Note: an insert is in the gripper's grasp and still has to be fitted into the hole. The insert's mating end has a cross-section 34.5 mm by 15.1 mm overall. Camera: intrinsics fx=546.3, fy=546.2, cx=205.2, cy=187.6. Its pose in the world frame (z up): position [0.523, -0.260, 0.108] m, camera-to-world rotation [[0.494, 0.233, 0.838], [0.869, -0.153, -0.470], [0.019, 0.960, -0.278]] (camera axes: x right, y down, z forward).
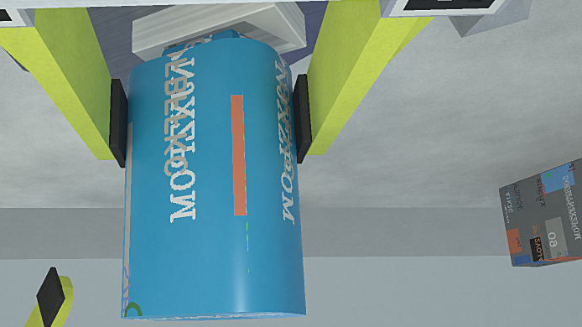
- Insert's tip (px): (208,50)
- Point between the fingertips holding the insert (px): (210,135)
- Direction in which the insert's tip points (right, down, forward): [-0.01, -0.96, 0.27]
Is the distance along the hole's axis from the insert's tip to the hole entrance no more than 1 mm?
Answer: Yes
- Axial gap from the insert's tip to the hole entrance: 0.3 mm
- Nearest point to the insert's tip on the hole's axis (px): (219,50)
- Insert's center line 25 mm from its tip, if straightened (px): (210,130)
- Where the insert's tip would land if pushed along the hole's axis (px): (208,50)
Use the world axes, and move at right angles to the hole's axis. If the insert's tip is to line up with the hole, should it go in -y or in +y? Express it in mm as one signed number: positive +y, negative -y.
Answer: +2.6
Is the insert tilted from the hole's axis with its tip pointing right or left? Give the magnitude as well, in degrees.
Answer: 0°
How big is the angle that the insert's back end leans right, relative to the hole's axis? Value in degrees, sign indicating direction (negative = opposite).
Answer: 0
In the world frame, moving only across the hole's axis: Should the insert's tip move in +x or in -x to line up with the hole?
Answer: +x
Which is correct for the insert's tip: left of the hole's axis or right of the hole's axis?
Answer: Left
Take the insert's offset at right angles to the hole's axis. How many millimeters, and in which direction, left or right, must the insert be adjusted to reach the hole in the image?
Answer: 3.0 mm, right
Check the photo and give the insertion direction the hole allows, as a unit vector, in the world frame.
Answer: [0.00, 0.00, -1.00]
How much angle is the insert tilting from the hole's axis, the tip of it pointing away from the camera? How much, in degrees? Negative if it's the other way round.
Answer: 0
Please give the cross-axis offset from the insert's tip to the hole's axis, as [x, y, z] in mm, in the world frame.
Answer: [1.6, 2.6, 0.0]
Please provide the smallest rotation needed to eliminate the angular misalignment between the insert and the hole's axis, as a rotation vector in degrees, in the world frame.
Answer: [0, 0, 0]
